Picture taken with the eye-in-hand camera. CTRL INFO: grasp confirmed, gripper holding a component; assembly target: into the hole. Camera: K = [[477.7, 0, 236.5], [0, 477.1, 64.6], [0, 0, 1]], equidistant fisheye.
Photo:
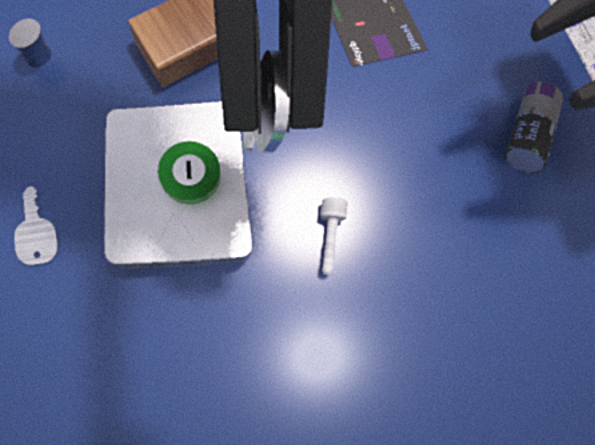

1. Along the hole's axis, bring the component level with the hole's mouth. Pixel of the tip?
(242, 199)

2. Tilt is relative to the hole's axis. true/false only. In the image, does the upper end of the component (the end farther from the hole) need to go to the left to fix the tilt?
true

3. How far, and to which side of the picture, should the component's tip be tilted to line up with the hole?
9° to the right

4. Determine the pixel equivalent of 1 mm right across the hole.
2.2

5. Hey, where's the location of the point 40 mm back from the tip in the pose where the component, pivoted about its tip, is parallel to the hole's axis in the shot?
(250, 81)

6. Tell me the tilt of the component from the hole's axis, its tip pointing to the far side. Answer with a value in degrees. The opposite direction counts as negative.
3

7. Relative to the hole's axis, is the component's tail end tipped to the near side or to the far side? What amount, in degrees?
near side, 3 degrees

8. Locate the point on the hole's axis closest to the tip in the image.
(170, 101)

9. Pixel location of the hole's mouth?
(188, 169)

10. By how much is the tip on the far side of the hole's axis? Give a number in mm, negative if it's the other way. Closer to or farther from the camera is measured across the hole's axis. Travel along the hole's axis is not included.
-17

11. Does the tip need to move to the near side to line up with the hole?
no

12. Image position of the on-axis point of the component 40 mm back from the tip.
(278, 86)
